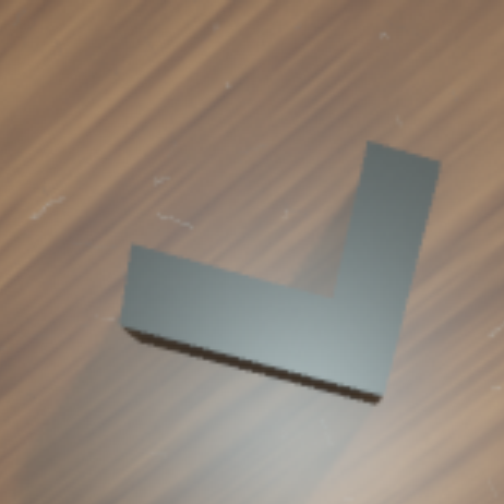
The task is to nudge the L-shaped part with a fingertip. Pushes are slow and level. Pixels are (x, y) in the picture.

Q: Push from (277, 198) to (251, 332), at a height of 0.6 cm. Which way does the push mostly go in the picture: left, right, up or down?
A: down

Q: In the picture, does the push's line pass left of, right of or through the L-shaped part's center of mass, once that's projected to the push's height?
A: Left of it

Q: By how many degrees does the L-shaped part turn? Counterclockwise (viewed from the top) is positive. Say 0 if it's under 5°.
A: 16
